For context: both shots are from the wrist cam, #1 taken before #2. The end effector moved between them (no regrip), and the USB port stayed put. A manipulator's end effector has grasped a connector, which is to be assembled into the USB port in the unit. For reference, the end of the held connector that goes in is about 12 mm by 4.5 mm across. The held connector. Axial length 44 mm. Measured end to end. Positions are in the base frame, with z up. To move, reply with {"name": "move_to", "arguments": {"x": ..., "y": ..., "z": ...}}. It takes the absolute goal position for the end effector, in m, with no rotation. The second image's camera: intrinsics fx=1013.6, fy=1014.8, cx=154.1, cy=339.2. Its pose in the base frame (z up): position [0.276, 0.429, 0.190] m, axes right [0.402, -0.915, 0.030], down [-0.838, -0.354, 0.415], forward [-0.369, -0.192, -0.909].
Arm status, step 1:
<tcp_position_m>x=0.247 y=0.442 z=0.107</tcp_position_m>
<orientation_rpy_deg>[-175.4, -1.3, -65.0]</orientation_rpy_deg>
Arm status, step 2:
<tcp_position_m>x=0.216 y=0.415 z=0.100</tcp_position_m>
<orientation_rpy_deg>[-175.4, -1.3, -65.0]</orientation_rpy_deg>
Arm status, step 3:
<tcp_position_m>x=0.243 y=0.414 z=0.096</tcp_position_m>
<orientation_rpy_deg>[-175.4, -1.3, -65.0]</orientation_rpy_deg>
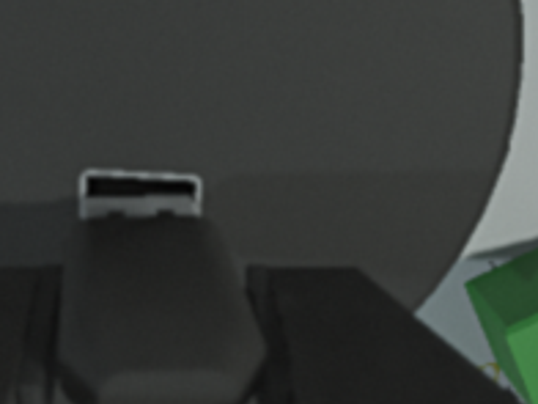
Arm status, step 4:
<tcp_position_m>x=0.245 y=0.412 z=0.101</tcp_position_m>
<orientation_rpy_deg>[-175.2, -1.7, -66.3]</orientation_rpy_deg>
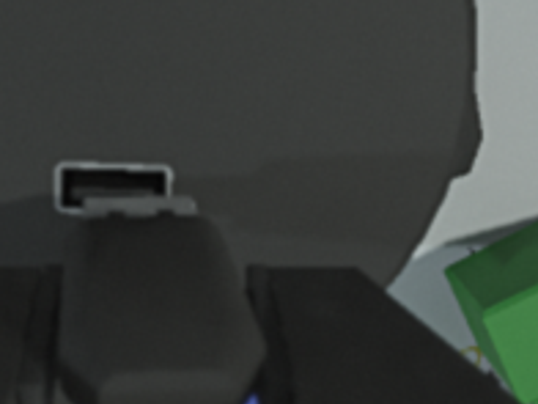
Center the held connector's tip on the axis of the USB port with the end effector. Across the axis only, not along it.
{"name": "move_to", "arguments": {"x": 0.245, "y": 0.415, "z": 0.101}}

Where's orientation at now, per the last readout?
[-175.2, -1.7, -66.3]

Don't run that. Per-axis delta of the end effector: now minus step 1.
x=-0.002 y=-0.030 z=-0.006
